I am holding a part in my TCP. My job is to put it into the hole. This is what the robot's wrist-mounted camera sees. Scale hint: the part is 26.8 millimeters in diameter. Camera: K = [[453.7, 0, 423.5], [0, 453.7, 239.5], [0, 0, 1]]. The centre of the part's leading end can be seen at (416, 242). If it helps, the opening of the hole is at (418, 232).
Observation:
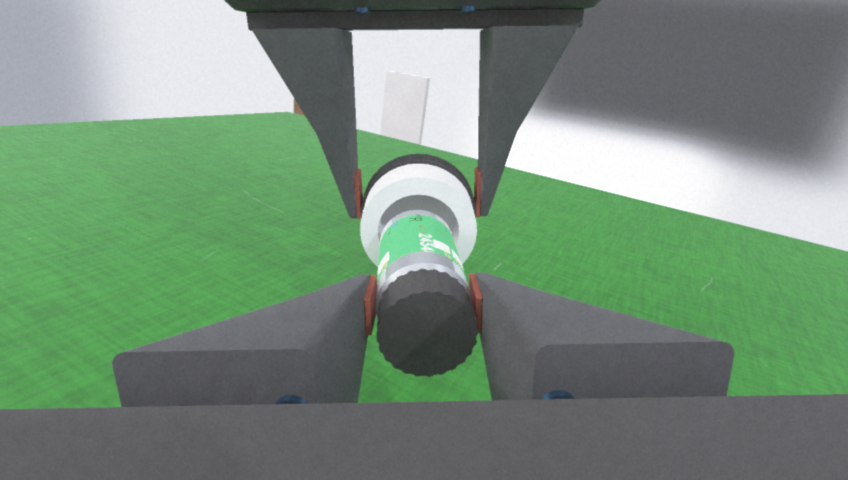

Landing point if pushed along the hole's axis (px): (416, 238)
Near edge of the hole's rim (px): (418, 194)
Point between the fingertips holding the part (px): (423, 290)
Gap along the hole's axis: 0.34 cm
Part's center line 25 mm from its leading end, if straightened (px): (416, 278)
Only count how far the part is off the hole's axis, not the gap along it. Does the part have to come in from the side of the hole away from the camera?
Yes
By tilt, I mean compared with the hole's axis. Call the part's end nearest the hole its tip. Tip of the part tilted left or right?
Left
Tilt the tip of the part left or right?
Right
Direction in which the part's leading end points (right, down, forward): [-0.06, -0.39, 0.92]
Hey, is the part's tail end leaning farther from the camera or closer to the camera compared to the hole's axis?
Closer
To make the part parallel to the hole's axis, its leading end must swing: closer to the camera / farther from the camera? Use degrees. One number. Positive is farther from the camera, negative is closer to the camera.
-4
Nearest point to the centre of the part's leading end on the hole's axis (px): (418, 236)
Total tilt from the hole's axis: 5 deg
